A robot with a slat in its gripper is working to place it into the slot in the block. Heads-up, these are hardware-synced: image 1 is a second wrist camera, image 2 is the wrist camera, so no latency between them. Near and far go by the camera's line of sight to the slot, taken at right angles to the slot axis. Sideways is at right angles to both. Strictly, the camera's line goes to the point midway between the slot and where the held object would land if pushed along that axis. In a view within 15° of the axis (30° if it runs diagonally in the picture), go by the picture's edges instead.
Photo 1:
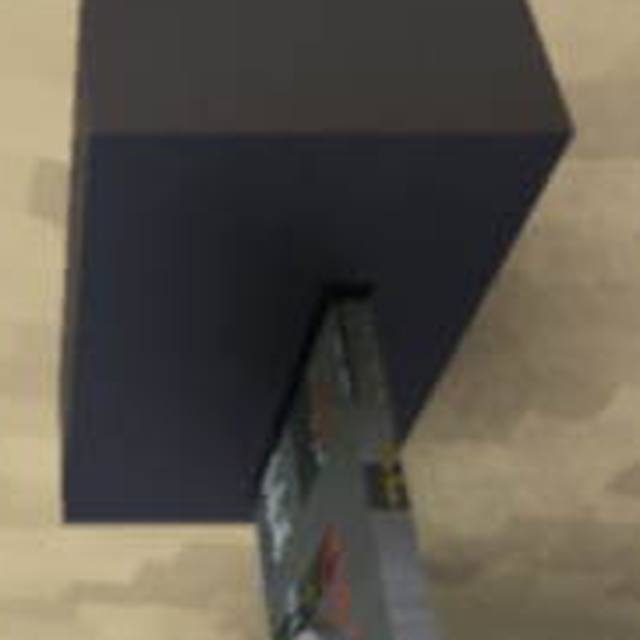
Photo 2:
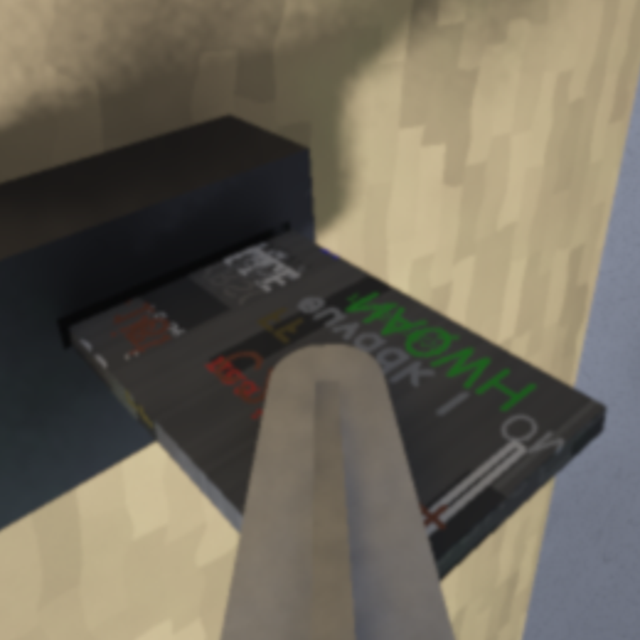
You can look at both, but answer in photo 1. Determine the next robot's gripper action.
It's lined up and straight, so guide it straight in.

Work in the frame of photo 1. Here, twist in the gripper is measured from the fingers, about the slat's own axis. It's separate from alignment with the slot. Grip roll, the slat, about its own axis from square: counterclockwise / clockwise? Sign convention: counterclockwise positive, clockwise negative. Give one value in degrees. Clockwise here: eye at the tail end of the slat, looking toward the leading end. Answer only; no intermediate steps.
0.0
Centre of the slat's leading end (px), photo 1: (303, 421)
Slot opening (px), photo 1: (301, 409)
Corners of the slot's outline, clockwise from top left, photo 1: (323, 282), (376, 282), (285, 503), (245, 503)
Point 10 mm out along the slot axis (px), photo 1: (311, 471)
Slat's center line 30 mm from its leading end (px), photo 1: (335, 625)
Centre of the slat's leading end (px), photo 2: (193, 283)
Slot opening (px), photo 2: (187, 279)
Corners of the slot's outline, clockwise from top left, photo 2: (56, 319), (289, 220), (291, 247), (64, 350)
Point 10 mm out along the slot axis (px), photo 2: (217, 302)
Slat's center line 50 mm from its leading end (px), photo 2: (394, 436)
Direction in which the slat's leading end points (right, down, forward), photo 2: [-0.66, -0.30, 0.68]
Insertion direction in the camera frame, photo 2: [-0.66, -0.30, 0.68]
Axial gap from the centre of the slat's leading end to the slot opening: 2 mm
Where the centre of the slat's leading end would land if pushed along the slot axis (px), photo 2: (187, 279)
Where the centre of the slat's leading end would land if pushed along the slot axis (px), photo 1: (301, 409)
